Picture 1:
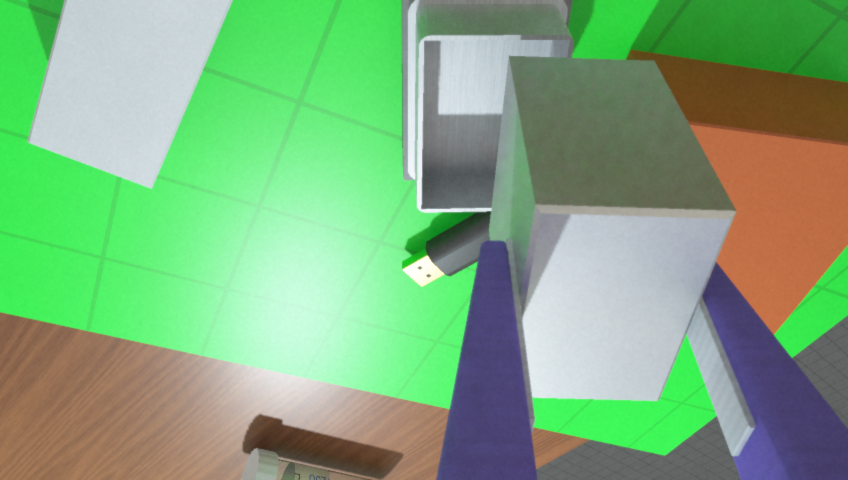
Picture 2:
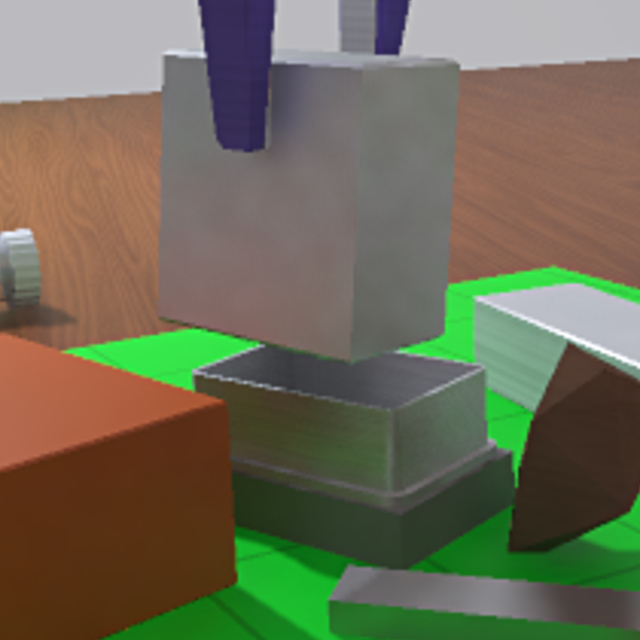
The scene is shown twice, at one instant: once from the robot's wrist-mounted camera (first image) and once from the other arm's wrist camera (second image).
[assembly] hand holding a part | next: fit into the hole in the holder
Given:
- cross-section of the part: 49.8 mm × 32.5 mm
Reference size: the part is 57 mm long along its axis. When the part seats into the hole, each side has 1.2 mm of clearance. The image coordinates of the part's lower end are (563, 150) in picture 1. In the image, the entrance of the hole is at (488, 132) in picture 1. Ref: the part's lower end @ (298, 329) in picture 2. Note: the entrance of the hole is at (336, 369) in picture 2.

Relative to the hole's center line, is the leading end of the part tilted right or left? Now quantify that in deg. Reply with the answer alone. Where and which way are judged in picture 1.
3° right
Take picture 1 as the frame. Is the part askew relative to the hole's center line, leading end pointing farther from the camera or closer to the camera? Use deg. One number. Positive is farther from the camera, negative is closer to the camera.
4
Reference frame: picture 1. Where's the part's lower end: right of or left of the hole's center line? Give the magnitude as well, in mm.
16.8 mm right
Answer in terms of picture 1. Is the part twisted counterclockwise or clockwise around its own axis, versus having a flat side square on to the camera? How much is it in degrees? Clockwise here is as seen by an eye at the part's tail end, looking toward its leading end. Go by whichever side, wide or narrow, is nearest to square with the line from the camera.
21° clockwise
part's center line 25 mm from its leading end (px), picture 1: (579, 213)
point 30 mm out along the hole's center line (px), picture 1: (504, 206)
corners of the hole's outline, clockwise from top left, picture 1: (424, 40), (570, 39), (540, 206), (421, 209)
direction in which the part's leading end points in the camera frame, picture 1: [0.01, -0.65, 0.76]
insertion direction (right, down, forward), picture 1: [-0.06, -0.68, 0.73]
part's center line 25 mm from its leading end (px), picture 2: (303, 210)
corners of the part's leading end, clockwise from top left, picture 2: (163, 321), (257, 300), (437, 338), (348, 364)
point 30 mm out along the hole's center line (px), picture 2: (330, 234)
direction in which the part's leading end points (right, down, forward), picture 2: [-0.02, 0.98, 0.17]
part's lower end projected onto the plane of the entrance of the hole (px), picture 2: (301, 391)
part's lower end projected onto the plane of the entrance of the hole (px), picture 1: (553, 121)
